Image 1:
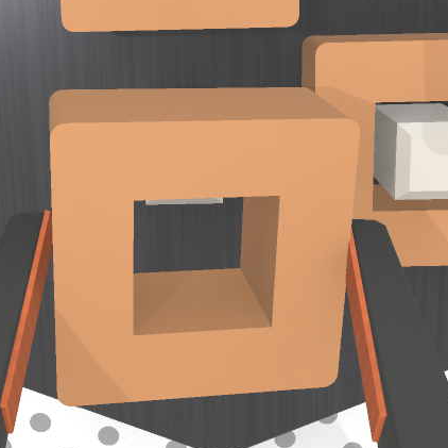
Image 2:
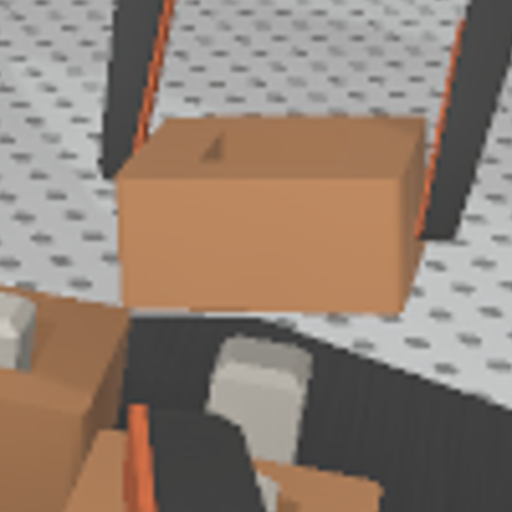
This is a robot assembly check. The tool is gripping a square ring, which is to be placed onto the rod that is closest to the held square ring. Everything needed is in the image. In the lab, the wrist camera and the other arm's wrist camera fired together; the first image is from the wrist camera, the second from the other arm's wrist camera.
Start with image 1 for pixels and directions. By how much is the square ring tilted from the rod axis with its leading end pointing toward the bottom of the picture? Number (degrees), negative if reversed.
-5

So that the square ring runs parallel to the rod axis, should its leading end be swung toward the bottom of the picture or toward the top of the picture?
Down

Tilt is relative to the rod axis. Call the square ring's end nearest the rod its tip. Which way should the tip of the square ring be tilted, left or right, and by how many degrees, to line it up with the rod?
Right, 11 degrees

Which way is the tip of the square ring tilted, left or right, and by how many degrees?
Left, 11 degrees

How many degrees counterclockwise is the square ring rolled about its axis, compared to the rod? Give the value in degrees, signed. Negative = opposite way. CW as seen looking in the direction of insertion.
-2

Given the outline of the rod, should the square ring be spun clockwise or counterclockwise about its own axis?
Counterclockwise

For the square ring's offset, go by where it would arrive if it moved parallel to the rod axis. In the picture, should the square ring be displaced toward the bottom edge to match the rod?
No

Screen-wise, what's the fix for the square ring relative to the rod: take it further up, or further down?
Take it further up on the screen.
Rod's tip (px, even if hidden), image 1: (183, 168)
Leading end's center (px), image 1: (182, 214)
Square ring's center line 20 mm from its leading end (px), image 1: (205, 266)
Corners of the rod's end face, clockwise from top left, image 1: (154, 141), (210, 140), (211, 195), (156, 196)
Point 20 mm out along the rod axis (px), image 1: (179, 198)
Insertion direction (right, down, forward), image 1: [0.01, -0.22, 0.97]
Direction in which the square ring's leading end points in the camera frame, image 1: [-0.17, -0.31, 0.94]
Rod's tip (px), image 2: (264, 354)
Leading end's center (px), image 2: (279, 273)
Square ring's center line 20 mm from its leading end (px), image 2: (276, 145)
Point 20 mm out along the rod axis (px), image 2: (284, 233)
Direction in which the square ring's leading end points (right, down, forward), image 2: [0.07, 0.96, 0.28]
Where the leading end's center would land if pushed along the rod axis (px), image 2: (268, 341)
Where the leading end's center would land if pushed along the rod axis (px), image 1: (184, 196)
